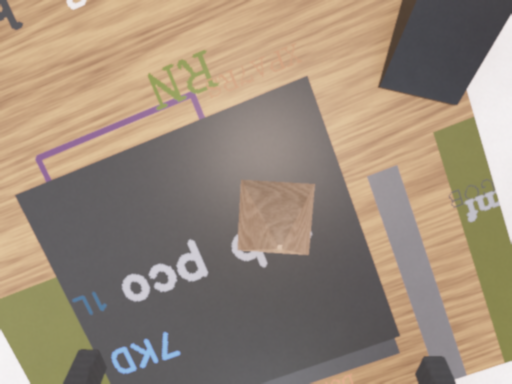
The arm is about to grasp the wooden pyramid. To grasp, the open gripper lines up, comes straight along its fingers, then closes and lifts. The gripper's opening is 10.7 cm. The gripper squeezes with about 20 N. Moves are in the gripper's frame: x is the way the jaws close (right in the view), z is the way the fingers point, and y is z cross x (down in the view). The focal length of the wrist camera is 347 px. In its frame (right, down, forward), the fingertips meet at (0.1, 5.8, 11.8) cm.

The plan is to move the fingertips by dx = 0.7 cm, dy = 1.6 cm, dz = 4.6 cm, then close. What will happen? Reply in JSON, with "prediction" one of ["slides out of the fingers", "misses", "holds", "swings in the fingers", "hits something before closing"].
{"prediction": "misses"}

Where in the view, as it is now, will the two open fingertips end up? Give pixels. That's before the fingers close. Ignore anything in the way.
(162, 285) and (387, 288)
